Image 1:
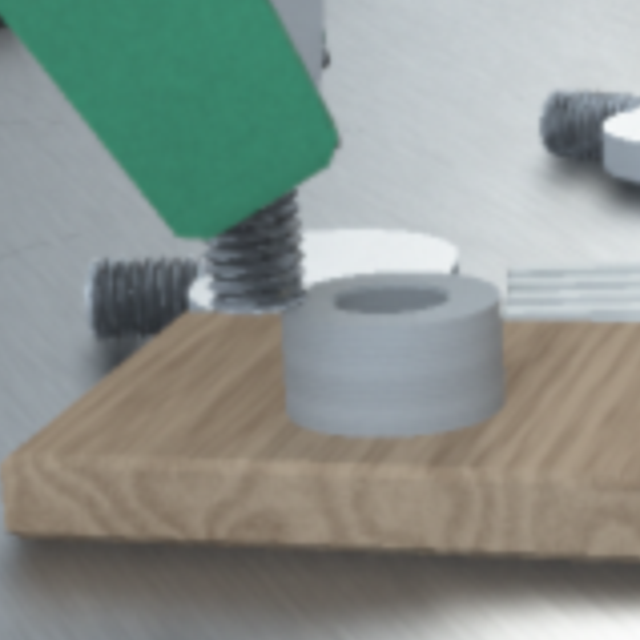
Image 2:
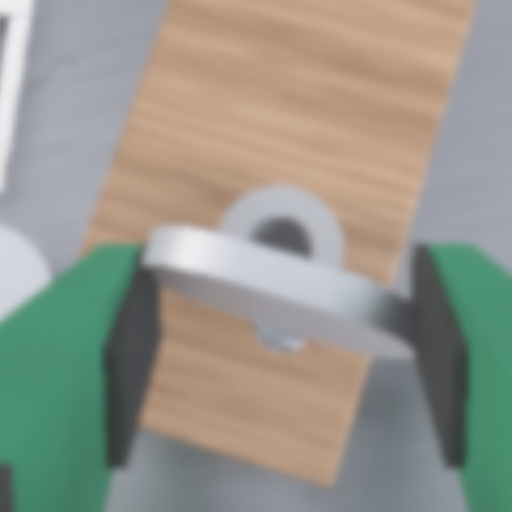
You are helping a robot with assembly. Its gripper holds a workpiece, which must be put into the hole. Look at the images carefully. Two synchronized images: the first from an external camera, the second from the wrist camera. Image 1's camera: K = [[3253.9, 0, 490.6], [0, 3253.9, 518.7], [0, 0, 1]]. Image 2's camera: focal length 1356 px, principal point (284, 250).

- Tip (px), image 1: (259, 303)
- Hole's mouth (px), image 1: (390, 298)
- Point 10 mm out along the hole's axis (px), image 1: (384, 172)
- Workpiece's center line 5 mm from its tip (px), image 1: (253, 241)
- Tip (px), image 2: (282, 323)
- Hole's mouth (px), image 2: (279, 248)
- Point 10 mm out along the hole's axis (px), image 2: (278, 229)
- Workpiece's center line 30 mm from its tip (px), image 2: (282, 281)
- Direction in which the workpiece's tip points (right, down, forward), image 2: [0.00, 0.21, 0.98]
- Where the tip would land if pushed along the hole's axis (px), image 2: (282, 323)
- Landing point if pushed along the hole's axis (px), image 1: (259, 306)
